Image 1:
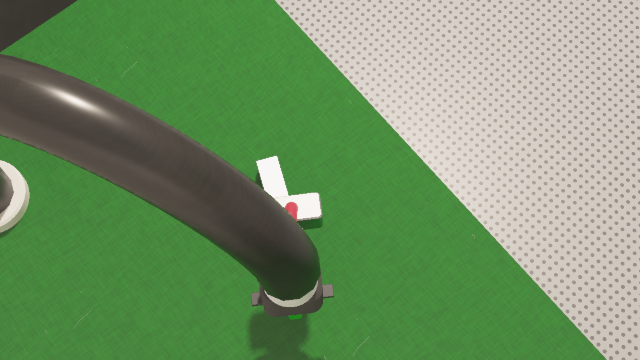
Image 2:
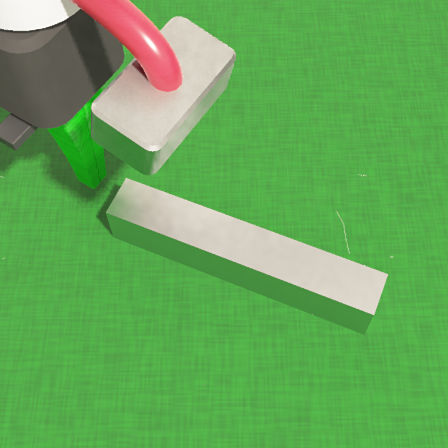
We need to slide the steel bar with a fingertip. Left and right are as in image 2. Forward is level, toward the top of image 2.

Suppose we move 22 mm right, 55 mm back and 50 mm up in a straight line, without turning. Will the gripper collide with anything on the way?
No.
